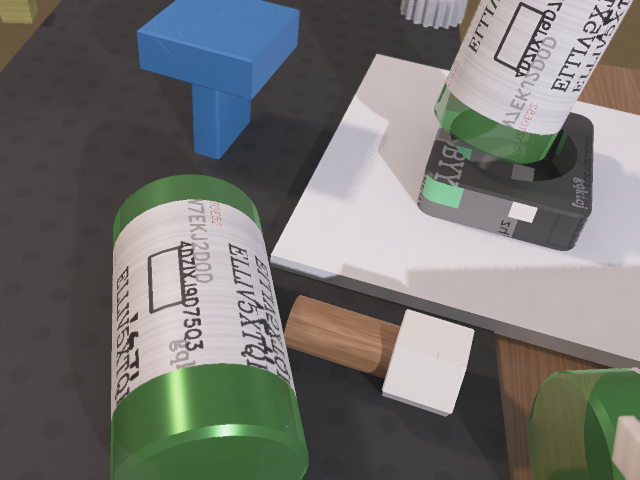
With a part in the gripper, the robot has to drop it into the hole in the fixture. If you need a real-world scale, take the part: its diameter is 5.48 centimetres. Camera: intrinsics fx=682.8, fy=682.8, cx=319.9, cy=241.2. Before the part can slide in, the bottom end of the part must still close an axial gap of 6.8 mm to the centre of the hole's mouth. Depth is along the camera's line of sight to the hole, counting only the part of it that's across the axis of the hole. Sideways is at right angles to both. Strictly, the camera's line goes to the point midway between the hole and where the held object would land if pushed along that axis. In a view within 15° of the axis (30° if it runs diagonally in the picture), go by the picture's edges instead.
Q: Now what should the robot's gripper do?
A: Tilt the part's back end 8.4° to the left and 12.6° toward the viewer, pivoting on its lower end. Shift the part 12 mm to the right and 10 mm away from the viewer. Then guide it straight in.
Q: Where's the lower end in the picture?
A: (487, 133)
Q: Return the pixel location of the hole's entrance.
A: (513, 140)
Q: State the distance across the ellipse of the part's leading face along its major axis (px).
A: 111 px
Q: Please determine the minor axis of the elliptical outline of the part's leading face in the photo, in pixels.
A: 38 px
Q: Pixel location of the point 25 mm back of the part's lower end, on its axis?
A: (512, 83)
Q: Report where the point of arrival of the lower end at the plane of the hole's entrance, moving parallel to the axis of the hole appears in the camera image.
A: (484, 145)
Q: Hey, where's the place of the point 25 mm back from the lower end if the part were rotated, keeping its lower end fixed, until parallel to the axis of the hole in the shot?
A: (502, 85)
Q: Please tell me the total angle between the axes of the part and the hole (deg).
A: 15.1°
